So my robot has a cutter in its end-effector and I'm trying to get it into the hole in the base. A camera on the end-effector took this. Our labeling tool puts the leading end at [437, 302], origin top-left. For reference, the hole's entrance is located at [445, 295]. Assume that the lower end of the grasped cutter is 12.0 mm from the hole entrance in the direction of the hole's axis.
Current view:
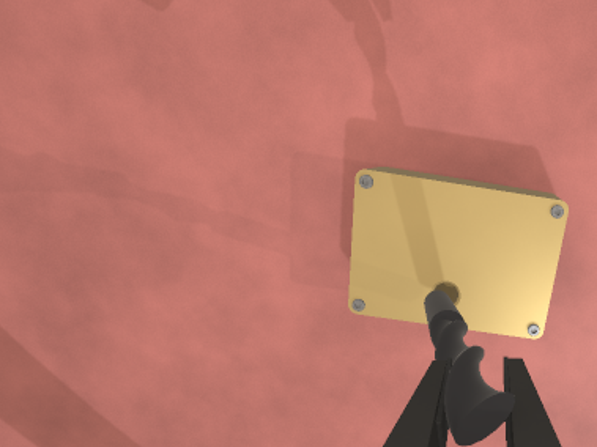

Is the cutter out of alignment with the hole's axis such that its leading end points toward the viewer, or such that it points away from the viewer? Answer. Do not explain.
Away

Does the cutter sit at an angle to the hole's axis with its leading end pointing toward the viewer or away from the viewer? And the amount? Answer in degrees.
Away, 15°

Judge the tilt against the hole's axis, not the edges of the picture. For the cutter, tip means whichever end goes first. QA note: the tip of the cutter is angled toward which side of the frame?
Left

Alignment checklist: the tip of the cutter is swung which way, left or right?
left
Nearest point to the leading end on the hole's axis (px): [442, 303]
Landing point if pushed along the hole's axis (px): [440, 294]
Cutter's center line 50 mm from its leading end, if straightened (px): [420, 349]
